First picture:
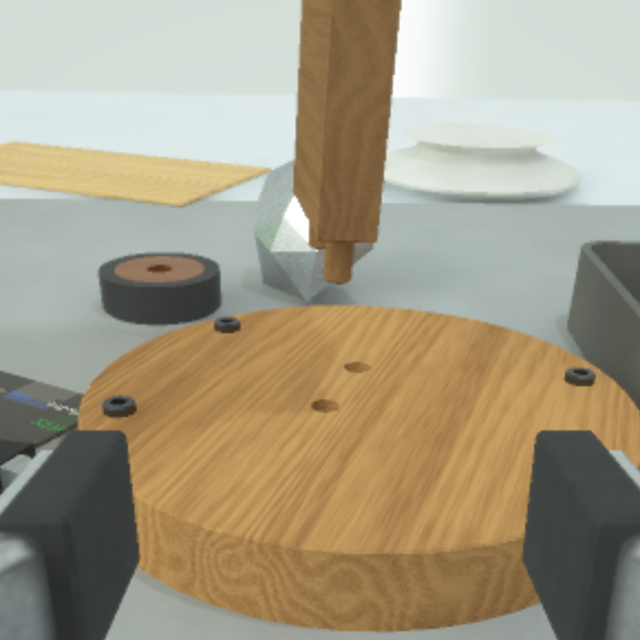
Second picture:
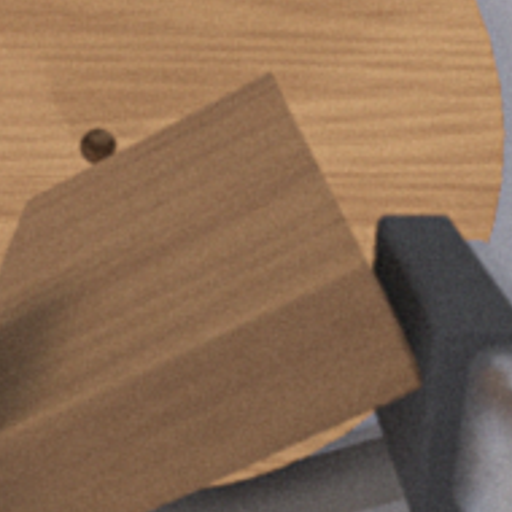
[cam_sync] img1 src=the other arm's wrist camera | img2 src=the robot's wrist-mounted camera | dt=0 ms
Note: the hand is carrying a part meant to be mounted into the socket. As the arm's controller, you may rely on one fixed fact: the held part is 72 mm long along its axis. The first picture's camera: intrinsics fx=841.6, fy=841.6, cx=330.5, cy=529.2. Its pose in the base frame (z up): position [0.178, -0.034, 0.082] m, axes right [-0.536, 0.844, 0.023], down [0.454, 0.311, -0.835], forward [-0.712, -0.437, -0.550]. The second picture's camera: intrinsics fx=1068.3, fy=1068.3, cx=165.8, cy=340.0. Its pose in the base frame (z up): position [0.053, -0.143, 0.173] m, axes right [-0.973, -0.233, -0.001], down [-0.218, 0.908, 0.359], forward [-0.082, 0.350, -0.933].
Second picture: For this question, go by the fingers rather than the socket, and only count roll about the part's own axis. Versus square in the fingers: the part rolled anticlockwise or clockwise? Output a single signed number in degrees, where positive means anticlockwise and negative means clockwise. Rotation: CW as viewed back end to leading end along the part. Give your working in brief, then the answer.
Across its leading end, its midline runs from x=80, y=200 to x=253, y=109
Square in the fingers, that would run from x=67, y=155 to x=263, y=155
So it's rolled about 28° anticlockwise
Final answer: 28
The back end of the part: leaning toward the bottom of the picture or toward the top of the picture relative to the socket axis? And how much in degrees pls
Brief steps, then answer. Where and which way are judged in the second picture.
Leading end at x=165, y=155
50 mm back along its center line: x=166, y=305
If it were straight, that would be at x=164, y=275
The difference has a component of 30.0 px toward the bottom of the picture
At about 11.44 px/mm, that's 30.0 / 11.44 = 2.6 mm
Its back end leans asin(2.6 / 50) = 3° that way, so its leading end points toward the top of the picture
Final answer: Down, 3°
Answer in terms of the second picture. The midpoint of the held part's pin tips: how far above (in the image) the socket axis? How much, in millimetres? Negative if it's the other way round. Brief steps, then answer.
Leading end at x=165, y=155, socket at x=166, y=147
Gap along the axis ≈ 23.7 mm
Pushed straight in, it lands at x=165, y=123
Its miss has a component of 23.2 px toward the top of the picture
Scale that way ≈ 6.8 px/mm
Offset = 23.2 / 6.8 = 3.4 mm
Final answer: 3.4
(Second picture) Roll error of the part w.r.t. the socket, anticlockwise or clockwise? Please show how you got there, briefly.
Across its leading end, its midline runs from x=80, y=200 to x=253, y=109
Matched to the socket, that would run from x=67, y=155 to x=263, y=155
So it's rolled about 28° anticlockwise
Final answer: Anticlockwise
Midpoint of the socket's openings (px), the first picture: x=341, y=385
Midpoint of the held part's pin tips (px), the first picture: x=328, y=263
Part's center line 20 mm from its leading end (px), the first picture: x=336, y=145
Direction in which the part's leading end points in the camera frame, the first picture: [-0.07, 0.82, 0.56]
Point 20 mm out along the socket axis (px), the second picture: x=165, y=176
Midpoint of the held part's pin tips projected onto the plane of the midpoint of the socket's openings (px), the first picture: x=325, y=383
